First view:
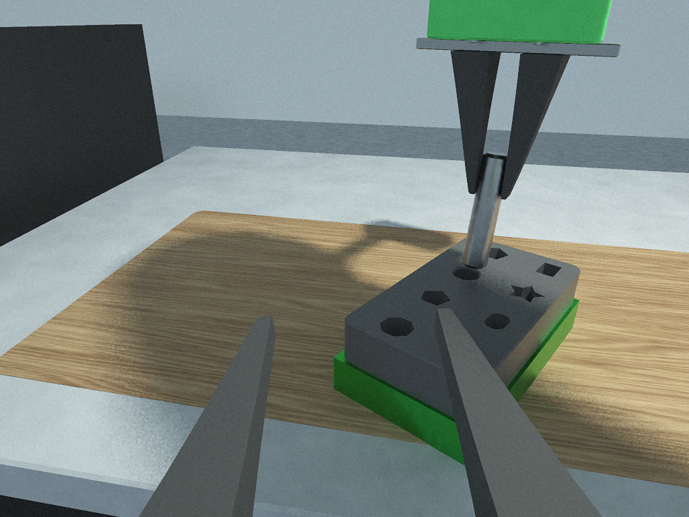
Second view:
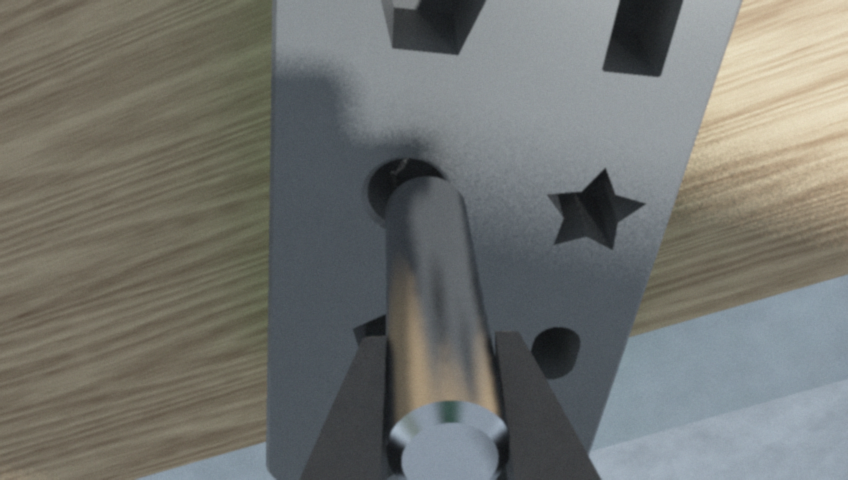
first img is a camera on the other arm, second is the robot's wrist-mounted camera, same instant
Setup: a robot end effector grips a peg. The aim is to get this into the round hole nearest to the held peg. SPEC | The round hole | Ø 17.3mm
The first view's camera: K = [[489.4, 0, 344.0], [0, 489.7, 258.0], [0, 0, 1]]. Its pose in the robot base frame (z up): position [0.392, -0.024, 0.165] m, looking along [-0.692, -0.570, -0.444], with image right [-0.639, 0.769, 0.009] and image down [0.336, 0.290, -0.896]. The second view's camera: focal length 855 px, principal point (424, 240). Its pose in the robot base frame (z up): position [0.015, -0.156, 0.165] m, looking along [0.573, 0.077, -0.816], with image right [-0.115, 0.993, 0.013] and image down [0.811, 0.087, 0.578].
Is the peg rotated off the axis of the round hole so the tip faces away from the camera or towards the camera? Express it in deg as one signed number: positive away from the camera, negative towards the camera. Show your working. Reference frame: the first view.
Tip at (473, 265)
50 mm back along its center line: (489, 192)
If it were straight, that would be at (483, 194)
The difference has a component of 2.7 px away from the camera
At about 0.49 px/mm, that's 2.7 / 0.49 = 5.5 mm
Its rear end leans asin(5.5 / 50) = 6° that way, so its tip points towards the camera
So: -6
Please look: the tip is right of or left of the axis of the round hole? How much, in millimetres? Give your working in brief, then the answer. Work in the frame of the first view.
Tip at (473, 265), round hole at (466, 273)
Gap along the axis ≈ 6.7 mm
Pushed straight in, it lands at (472, 274)
Its miss has a component of 6.0 px right
Scale that way ≈ 1.53 px/mm
Offset = 6.0 / 1.53 = 3.9 mm
So: right, 3.9 mm
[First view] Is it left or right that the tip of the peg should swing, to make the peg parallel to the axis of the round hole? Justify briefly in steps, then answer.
Tip at (473, 265)
50 mm back along its center line: (489, 192)
If it were straight, that would be at (483, 194)
The difference has a component of 5.1 px right
At about 1.65 px/mm, that's 5.1 / 1.65 = 3.1 mm
Its rear end leans asin(3.1 / 50) = 4° that way, so its tip points left
So: right
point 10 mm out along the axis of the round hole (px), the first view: (468, 259)
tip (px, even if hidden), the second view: (425, 209)
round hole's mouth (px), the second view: (407, 196)
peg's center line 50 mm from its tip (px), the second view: (439, 351)
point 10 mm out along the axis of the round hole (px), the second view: (407, 222)
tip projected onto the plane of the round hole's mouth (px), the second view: (425, 192)
